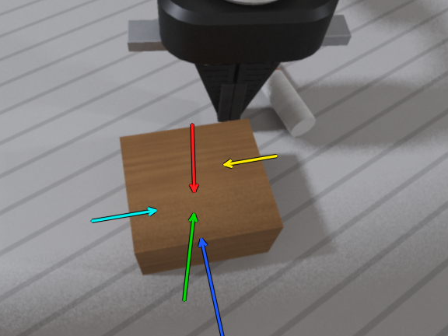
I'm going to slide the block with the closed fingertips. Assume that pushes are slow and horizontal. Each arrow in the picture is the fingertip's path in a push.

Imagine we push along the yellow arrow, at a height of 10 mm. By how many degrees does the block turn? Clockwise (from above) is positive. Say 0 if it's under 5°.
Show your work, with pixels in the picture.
The push goes from [276, 156] to [224, 164].
In the picture, it goes mostly left.
The center of mass is at [195, 196]. Projected to the push's height, it's at [195, 202].
The push's line passes above the center of mass.
Pushing left, above the center of mass, turns it counterclockwise.
Answer: -17
